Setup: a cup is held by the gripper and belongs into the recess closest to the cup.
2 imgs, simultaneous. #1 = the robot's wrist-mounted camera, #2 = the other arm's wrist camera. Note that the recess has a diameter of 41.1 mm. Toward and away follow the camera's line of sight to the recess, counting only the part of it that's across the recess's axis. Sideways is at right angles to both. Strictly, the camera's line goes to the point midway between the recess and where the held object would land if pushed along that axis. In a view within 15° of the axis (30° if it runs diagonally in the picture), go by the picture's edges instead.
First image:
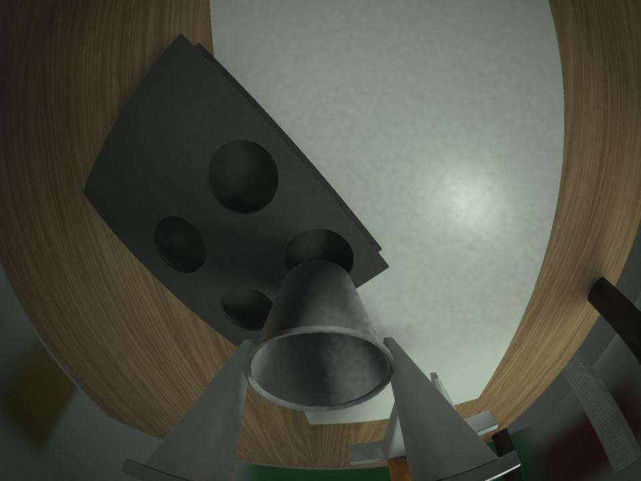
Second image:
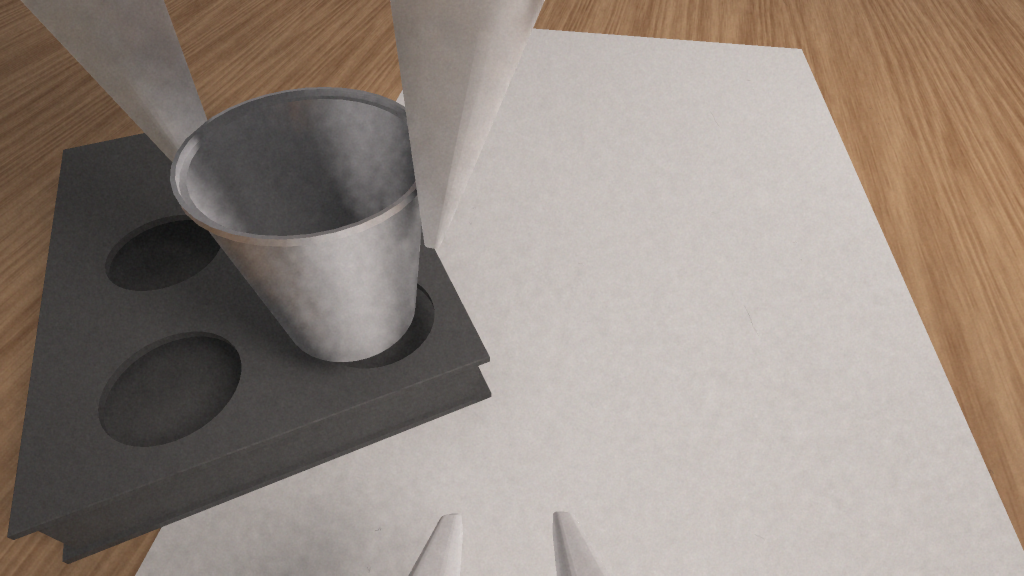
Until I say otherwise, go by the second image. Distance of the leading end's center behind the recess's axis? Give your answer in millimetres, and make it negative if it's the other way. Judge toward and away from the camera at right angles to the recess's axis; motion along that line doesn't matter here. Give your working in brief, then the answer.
The second image: leading end at x=352, y=309, recess at x=375, y=317
The first image: leading end at x=317, y=290, recess at x=318, y=260
Let g be the gap along the axis, d the offset away from the second image's camera, and s the offset to the right in the second image
s ≈ -6.1 mm
In the second image it looks 4.6 mm out along the axis: 0.64 g + 0.77 d + 0.02 s = 4.6
In the first image it looks 16.2 mm out along the axis: 0.51 g - 0.65 d - 0.56 s = 16.2
Solving: g = 16.0 mm, d = -7.1 mm
Final answer: -7.1
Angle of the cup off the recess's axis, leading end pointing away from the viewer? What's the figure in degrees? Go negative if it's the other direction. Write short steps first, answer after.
Leading end at x=352, y=309
50 mm back along its center line: x=315, y=181
If it were straight, that would be at x=308, y=180
The difference has a component of 2.9 px toward the viewer
At about 2.49 px/mm, that's 2.9 / 2.49 = 1.2 mm
Its rear end leans asin(1.2 / 50) = 1° that way, so its leading end points away from the viewer
Final answer: 1
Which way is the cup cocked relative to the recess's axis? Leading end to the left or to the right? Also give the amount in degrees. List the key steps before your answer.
Leading end at x=352, y=309
50 mm back along its center line: x=315, y=181
If it were straight, that would be at x=308, y=180
The difference has a component of 6.6 px to the right
At about 4.31 px/mm, that's 6.6 / 4.31 = 1.5 mm
Its rear end leans asin(1.5 / 50) = 2° that way, so its leading end points to the left
Final answer: left, 2°
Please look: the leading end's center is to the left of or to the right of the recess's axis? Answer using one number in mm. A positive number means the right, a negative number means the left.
-6.1
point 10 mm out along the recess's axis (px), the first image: x=318, y=269
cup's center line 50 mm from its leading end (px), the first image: x=318, y=363
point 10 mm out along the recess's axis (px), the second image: x=369, y=299
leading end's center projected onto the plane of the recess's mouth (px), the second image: x=362, y=338
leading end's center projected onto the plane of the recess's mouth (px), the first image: x=318, y=274
